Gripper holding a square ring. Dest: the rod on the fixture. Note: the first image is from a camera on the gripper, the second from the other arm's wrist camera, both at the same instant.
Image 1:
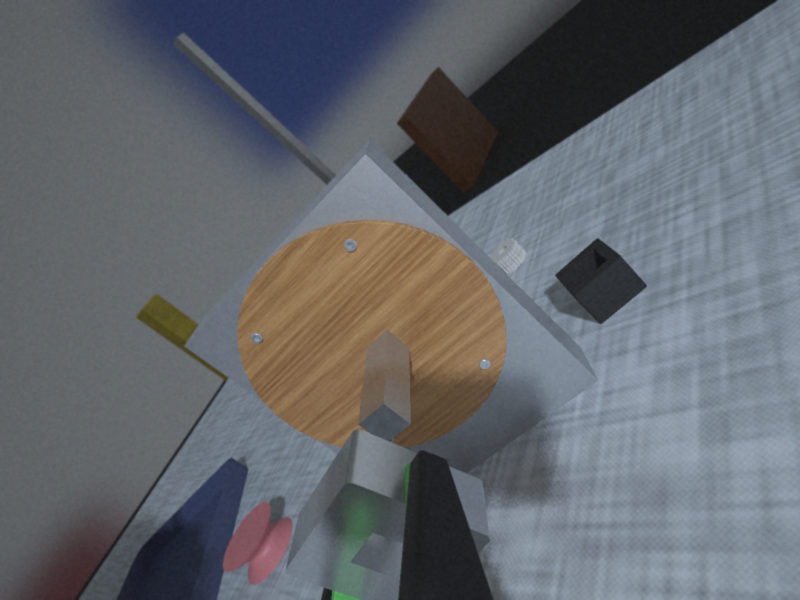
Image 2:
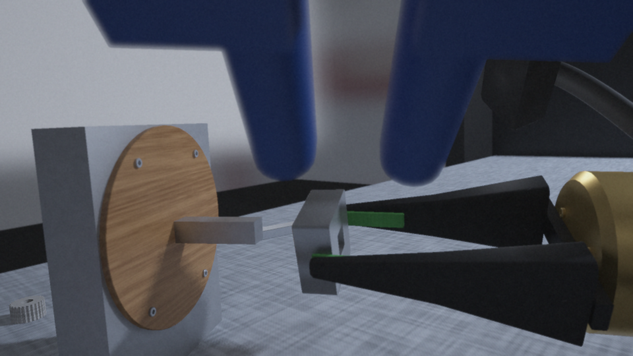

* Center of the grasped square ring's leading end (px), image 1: [388, 498]
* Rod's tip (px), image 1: [384, 424]
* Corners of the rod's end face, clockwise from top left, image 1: [358, 424], [383, 403], [410, 424], [384, 444]
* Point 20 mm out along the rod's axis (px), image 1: [382, 471]
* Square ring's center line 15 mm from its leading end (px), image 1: [385, 547]
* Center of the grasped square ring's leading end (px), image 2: [307, 239]
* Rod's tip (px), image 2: [258, 230]
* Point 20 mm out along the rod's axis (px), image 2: [295, 230]
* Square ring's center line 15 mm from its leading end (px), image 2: [336, 240]
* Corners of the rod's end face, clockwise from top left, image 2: [254, 221], [261, 216], [263, 238], [255, 244]
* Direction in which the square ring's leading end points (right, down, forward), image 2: [-0.97, 0.01, 0.24]
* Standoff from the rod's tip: 26 mm
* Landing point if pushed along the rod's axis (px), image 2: [258, 238]
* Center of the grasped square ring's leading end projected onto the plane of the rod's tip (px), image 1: [390, 434]
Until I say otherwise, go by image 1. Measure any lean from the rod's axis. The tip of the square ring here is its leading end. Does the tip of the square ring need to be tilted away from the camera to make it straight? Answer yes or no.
yes
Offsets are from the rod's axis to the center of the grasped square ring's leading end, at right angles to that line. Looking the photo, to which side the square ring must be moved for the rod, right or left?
Left
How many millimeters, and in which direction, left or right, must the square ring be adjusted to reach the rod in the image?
2 mm, left
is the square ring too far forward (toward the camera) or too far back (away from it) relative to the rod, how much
too far back, 4 mm
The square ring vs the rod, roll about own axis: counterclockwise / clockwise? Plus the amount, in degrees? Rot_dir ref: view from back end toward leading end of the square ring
Counterclockwise, 17°
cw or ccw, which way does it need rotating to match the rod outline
cw
